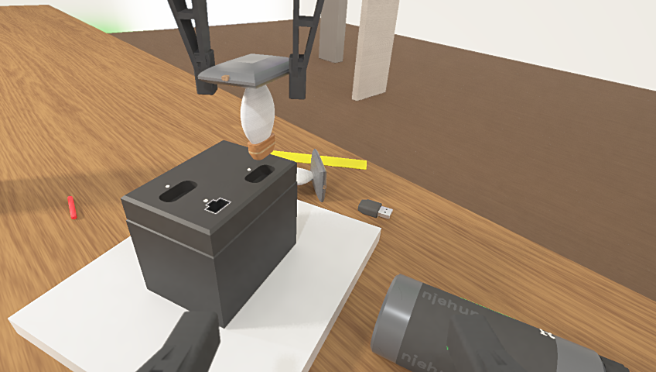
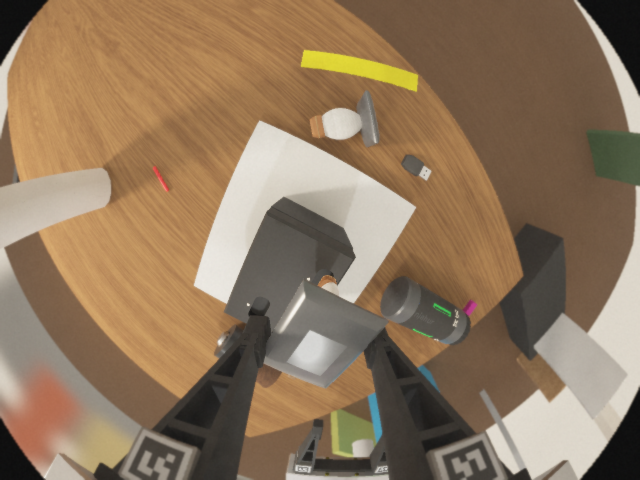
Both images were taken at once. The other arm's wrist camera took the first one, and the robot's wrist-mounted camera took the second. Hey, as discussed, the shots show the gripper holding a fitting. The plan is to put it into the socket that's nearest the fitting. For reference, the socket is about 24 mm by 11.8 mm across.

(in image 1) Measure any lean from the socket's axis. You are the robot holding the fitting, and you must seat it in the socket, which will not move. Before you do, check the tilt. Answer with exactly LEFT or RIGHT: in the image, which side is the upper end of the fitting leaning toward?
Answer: LEFT
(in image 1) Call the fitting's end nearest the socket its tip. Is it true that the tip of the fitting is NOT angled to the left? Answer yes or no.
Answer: yes
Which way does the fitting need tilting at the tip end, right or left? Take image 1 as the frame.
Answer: Left
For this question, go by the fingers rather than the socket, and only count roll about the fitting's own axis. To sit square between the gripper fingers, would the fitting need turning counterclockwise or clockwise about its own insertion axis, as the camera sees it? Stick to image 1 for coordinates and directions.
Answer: Counterclockwise
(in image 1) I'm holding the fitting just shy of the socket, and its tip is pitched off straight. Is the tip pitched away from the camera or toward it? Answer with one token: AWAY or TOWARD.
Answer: TOWARD
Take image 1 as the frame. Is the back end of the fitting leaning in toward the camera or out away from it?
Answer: away
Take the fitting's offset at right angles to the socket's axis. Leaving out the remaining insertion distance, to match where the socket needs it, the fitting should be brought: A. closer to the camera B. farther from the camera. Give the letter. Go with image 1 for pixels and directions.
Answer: A
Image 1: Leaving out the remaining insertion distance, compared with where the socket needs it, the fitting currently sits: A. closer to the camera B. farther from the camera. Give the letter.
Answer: B
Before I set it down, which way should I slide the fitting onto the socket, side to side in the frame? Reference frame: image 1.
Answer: Left
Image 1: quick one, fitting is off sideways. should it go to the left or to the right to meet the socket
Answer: to the left
